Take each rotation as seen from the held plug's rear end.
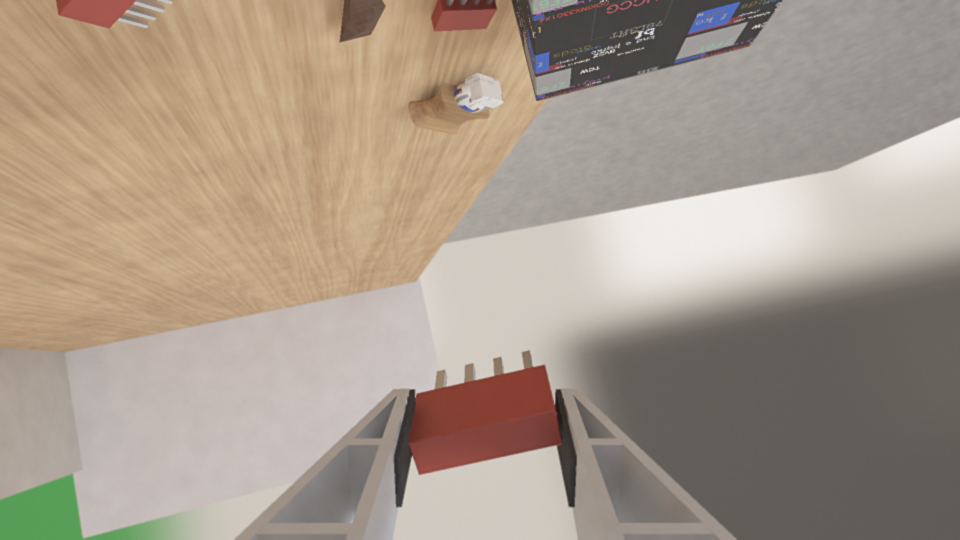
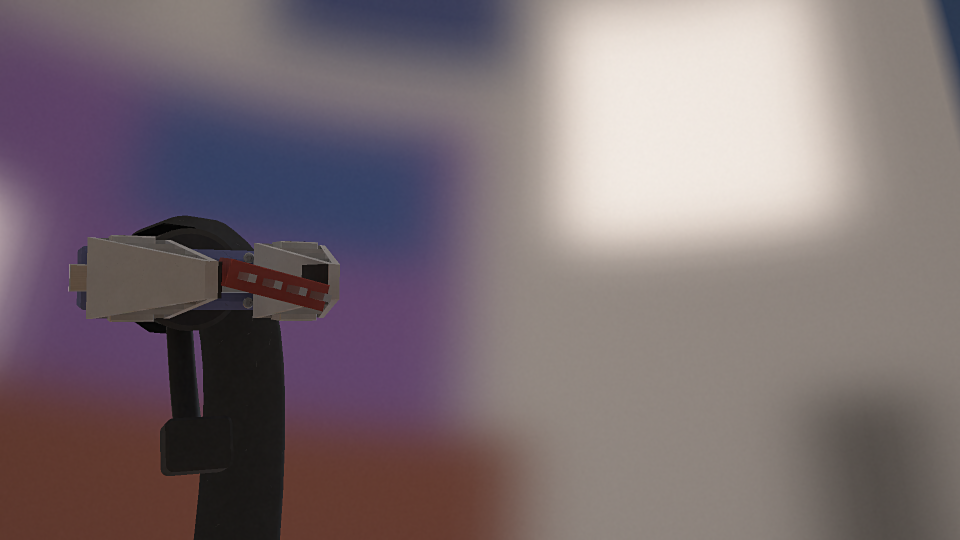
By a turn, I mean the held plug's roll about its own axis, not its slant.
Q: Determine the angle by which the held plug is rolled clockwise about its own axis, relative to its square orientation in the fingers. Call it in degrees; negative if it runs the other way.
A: -13.9
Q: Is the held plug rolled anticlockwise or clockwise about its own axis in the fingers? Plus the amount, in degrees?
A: Anticlockwise, 13.9°
